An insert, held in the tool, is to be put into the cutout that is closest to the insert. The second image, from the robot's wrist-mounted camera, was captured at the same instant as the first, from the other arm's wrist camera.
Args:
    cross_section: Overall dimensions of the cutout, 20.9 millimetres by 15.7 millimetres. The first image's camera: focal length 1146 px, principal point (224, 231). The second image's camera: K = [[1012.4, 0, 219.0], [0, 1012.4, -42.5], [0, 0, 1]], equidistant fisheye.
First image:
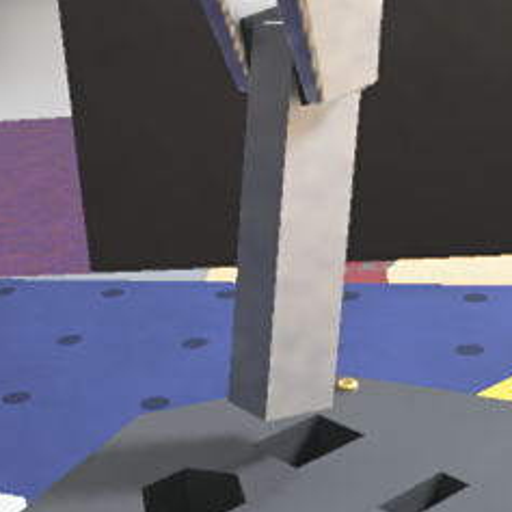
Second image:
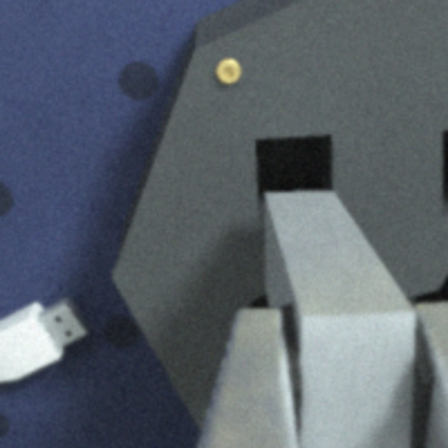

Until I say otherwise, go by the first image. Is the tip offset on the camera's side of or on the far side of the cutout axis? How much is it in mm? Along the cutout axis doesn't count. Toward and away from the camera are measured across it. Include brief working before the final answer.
The first image: tip at (280, 404), cutout at (307, 440)
The second image: tip at (299, 238), cutout at (295, 184)
Let g be the gap along the axis, d the offset away from the first image's camera, and s the offset to the right in the first image
s ≈ -5.6 mm
In the first image it looks 8.1 mm out along the axis: 0.88 g + 0.47 d + 0.01 s = 8.1
In the second image it looks 10.5 mm out along the axis: 0.35 g - 0.72 d - 0.6 s = 10.5
Solving: g = 11.6 mm, d = -4.3 mm
Answer: camera's side, 4.3 mm
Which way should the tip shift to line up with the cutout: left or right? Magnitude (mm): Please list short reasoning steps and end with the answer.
Tip at (280, 404), cutout at (307, 440)
Gap along the axis ≈ 11.5 mm
Pushed straight in, it lands at (283, 451)
Its miss has a component of 25.1 px left
Scale that way ≈ 4.46 px/mm
Offset = 25.1 / 4.46 = 5.6 mm
Answer: right, 5.6 mm
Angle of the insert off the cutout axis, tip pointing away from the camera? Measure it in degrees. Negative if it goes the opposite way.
-6
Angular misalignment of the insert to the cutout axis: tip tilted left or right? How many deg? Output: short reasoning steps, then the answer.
Tip at (280, 404)
50 mm back along its center line: (297, 179)
If it were straight, that would be at (264, 184)
The difference has a component of 33.4 px right
At about 4.8 px/mm, that's 33.4 / 4.8 = 7.0 mm
Its tail end leans asin(7.0 / 50) = 8° that way, so its tip points left
Answer: left, 8°
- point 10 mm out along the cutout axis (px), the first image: (305, 400)
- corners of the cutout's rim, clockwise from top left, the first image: (250, 445), (317, 413), (365, 435), (297, 469)
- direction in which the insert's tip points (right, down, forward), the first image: [-0.06, 0.98, 0.20]
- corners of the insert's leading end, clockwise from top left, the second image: (264, 192), (333, 191), (332, 282), (264, 284)
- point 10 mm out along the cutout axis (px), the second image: (299, 201)
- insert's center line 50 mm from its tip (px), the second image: (327, 311)
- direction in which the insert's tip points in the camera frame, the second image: [-0.01, 0.05, 1.00]
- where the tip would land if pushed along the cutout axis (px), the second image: (294, 216)
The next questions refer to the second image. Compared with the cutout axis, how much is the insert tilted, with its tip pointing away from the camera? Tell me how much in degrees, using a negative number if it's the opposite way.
10
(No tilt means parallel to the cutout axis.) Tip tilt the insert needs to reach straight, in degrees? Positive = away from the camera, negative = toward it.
-10°
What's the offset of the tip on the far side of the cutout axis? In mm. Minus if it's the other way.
7.0
